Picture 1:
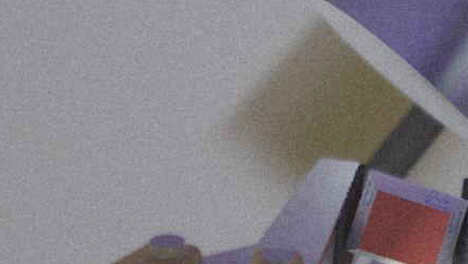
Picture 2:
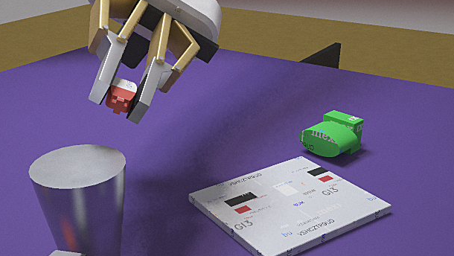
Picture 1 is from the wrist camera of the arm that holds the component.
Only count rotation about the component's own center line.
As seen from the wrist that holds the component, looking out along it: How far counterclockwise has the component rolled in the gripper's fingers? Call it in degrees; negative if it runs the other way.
-10
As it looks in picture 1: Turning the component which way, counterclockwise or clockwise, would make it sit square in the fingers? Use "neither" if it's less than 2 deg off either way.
Counterclockwise
